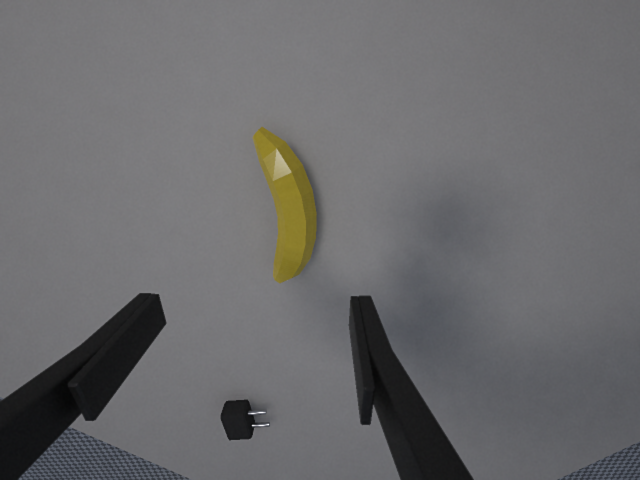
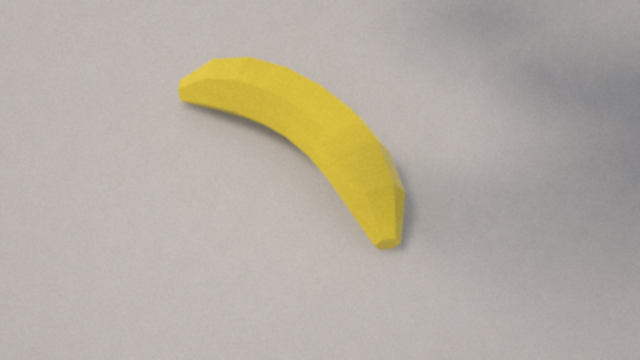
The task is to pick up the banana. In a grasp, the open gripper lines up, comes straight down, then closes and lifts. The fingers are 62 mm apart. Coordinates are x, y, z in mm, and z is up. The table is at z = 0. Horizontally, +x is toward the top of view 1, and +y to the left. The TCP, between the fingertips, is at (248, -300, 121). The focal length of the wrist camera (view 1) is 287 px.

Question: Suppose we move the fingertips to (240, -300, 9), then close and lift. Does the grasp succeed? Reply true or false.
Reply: true

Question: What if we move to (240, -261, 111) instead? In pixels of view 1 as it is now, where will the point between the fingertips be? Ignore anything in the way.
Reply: (160, 307)

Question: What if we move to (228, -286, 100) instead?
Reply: (238, 313)

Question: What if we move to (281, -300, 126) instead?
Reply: (241, 221)

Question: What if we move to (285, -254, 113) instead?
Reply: (99, 192)
